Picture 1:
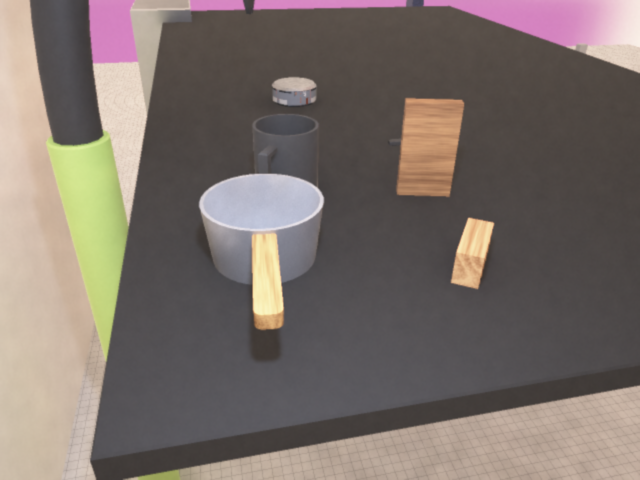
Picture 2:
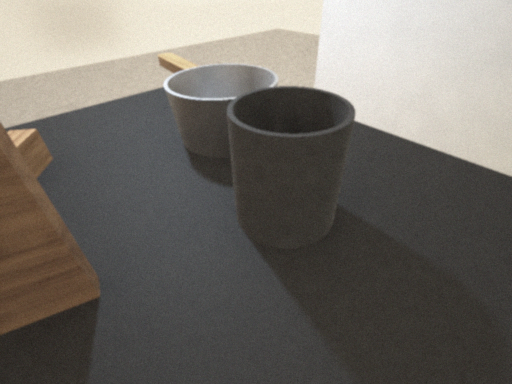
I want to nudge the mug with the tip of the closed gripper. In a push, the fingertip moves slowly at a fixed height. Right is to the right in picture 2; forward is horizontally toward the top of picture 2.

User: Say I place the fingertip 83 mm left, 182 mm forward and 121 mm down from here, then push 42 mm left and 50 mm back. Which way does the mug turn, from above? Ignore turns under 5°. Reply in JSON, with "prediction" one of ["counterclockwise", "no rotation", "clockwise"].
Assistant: {"prediction": "counterclockwise"}
